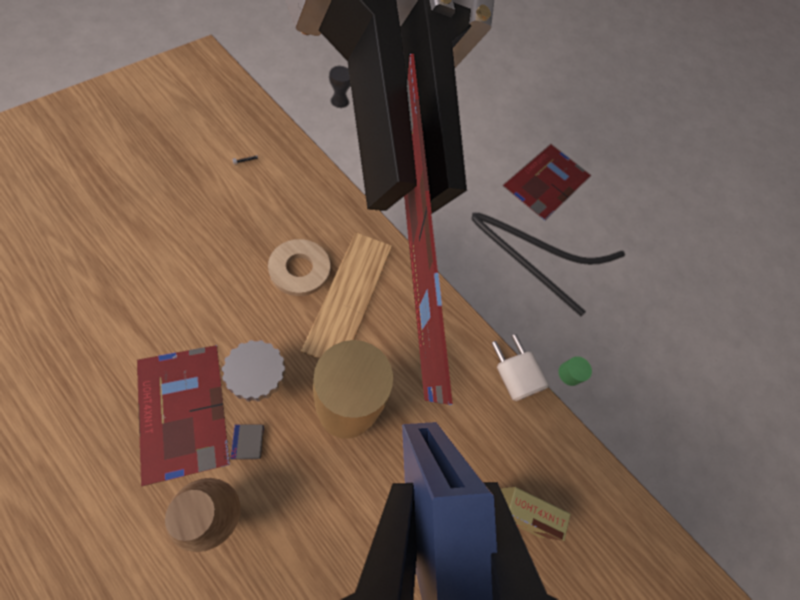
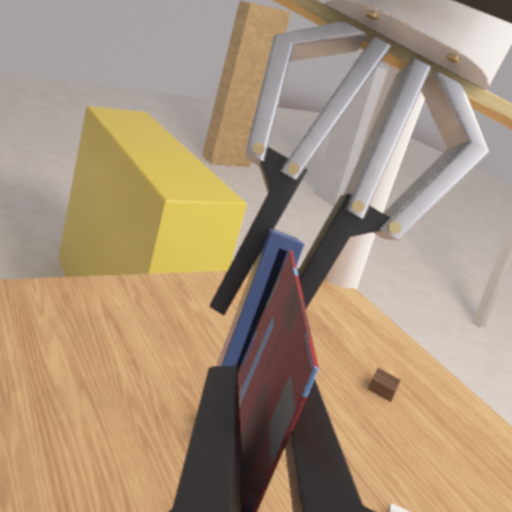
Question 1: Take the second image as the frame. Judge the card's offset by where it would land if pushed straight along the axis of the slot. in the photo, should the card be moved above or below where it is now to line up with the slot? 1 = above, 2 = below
2

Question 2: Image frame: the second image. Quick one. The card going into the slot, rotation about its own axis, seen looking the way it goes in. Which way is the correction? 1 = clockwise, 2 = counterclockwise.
2

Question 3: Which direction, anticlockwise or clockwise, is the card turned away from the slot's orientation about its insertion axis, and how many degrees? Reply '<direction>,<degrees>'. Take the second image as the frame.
clockwise,2

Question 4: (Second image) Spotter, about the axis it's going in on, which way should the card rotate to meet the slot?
Counterclockwise

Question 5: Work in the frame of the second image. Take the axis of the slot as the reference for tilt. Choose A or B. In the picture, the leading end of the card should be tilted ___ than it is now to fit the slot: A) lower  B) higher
A

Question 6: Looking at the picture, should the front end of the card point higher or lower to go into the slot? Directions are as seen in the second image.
lower

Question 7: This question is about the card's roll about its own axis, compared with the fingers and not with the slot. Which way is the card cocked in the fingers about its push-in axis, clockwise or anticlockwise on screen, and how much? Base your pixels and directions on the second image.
clockwise, 26°

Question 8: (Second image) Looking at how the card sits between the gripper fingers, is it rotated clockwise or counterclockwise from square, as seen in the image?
Clockwise

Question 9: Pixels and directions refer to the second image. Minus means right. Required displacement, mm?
1 mm

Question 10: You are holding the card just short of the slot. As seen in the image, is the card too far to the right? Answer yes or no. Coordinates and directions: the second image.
Yes

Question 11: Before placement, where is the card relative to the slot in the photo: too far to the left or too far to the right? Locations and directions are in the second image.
It's too far to the right.
